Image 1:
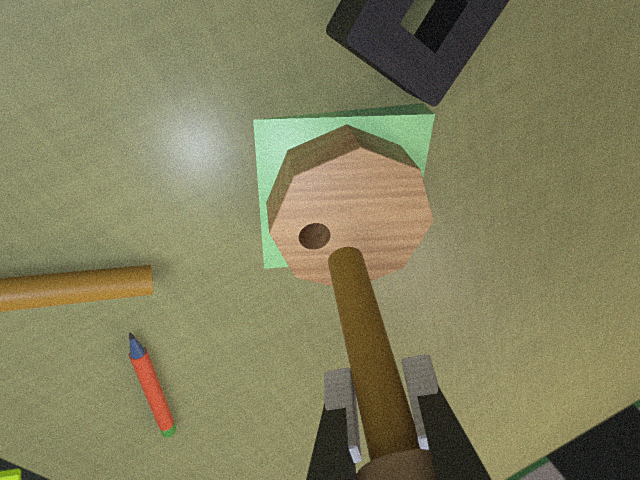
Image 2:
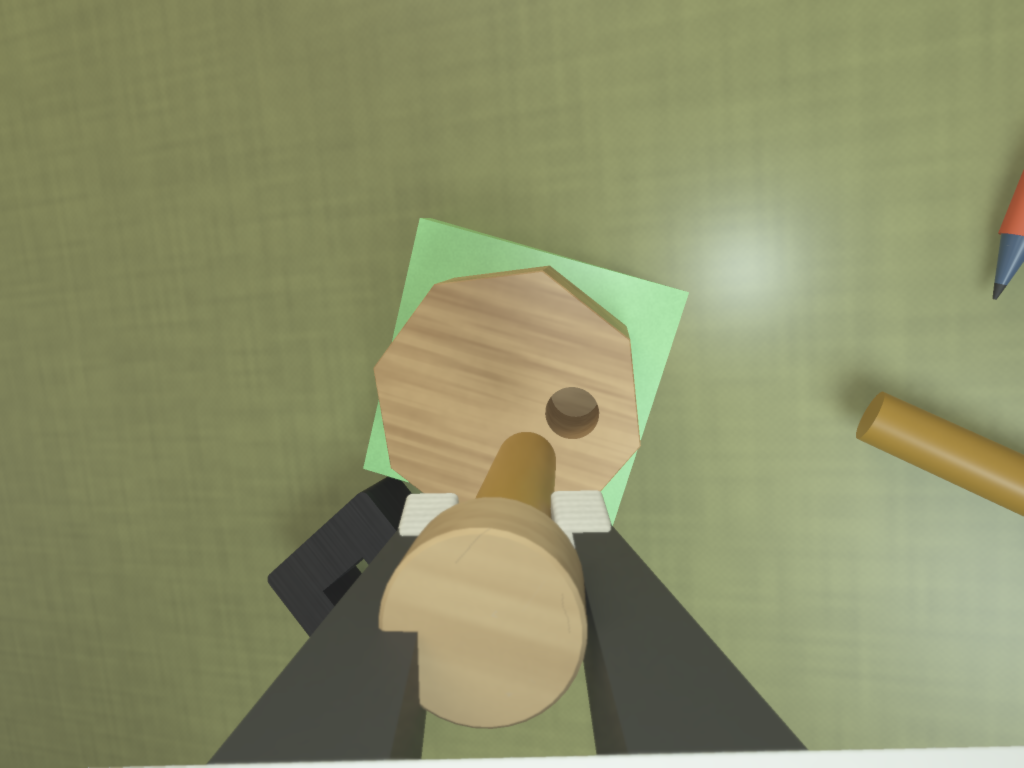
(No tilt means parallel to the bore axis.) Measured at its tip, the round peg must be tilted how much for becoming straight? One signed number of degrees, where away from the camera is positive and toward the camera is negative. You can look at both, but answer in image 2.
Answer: -7°
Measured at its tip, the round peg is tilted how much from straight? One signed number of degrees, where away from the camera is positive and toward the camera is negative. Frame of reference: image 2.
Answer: +7°
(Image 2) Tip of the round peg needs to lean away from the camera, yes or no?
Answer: No
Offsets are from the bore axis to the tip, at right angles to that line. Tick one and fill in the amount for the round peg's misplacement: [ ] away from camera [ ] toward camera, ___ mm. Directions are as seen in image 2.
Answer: Away from camera, 6.1 mm
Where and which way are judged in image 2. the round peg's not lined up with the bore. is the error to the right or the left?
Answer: to the left
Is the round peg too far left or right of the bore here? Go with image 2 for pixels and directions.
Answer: left
